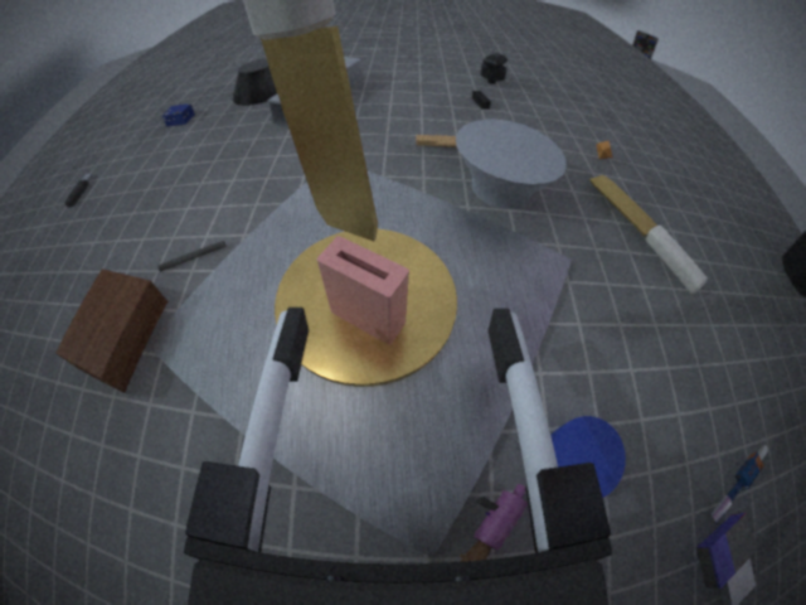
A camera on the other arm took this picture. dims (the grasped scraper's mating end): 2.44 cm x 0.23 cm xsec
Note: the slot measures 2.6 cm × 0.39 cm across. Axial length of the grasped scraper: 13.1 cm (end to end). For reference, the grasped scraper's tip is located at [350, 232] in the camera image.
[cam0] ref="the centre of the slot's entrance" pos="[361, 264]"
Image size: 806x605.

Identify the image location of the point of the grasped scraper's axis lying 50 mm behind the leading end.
[313, 98]
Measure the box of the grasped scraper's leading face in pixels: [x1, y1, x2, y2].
[327, 223, 376, 241]
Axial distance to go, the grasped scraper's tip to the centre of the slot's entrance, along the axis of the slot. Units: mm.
34.5 mm
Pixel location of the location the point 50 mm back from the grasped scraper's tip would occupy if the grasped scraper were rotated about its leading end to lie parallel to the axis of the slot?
[335, 99]
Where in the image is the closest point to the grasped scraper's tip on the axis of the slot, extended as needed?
[356, 206]
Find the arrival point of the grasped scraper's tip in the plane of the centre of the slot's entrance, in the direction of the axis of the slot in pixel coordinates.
[358, 288]
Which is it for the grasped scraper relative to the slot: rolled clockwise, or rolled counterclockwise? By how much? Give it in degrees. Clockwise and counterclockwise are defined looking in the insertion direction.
0 deg
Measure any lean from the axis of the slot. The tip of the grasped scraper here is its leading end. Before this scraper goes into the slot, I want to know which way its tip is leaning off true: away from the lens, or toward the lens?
Toward the lens
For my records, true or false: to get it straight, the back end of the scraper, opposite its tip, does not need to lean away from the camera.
True
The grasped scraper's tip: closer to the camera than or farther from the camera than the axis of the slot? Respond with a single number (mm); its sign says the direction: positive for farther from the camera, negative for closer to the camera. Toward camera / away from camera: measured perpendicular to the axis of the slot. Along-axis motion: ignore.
-12.6
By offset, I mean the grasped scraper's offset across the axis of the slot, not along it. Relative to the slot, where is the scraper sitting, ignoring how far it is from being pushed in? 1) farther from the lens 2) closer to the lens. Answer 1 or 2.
2
